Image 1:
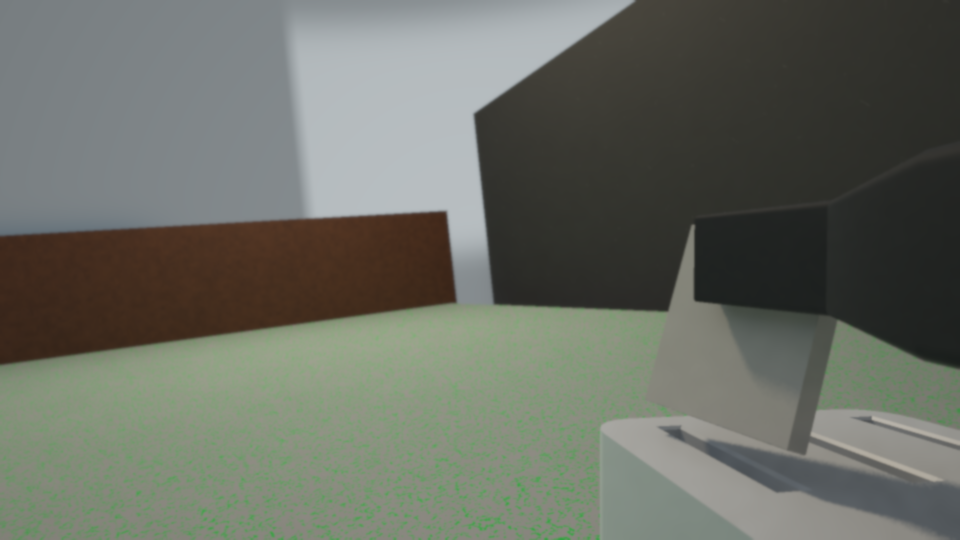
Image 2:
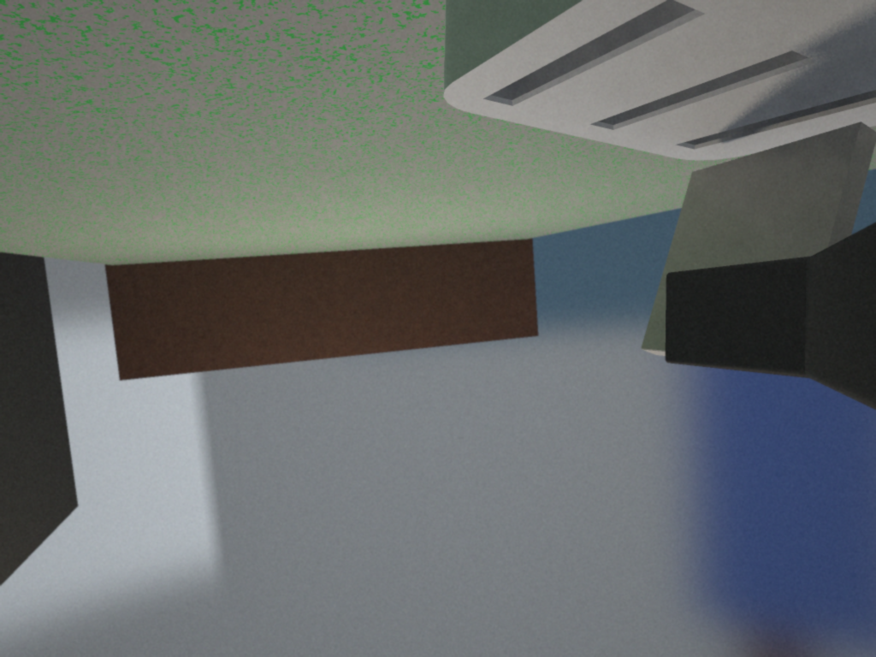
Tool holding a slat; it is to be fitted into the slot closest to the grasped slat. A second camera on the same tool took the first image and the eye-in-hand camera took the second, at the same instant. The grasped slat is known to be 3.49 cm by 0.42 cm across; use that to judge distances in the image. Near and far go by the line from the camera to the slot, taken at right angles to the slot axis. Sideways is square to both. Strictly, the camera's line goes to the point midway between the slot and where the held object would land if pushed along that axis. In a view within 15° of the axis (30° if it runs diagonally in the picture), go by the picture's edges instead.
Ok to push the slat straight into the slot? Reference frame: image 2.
No. Tilt the slat's rear end 11 degrees right and 14 degrees to the far side, pivoting on its leading end. Twist it 10 degrees clockwise, as seen from its rear end. Move the slat 1.3 mm to the near side. Then slide it straight in.
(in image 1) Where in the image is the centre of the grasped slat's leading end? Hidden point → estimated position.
(712, 423)
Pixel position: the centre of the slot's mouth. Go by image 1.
(720, 452)
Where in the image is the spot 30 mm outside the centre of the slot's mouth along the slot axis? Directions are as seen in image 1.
(719, 289)
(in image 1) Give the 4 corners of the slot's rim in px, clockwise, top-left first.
(659, 427), (680, 426), (805, 488), (777, 490)
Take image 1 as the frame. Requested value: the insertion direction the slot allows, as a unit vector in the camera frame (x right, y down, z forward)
[0.00, 1.00, -0.01]
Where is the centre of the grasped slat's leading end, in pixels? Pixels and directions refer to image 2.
(771, 154)
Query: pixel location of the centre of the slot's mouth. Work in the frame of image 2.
(772, 123)
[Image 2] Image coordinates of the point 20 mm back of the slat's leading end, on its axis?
(743, 255)
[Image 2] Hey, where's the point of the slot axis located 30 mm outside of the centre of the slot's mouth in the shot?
(765, 287)
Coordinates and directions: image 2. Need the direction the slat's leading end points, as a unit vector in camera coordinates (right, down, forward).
[0.30, -0.95, 0.08]
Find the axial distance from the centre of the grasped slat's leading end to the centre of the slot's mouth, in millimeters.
5.2 mm
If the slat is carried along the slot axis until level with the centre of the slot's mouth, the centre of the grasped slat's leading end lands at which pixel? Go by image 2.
(773, 125)
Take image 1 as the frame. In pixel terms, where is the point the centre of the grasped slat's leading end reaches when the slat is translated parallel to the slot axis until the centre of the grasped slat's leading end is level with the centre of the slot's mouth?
(712, 452)
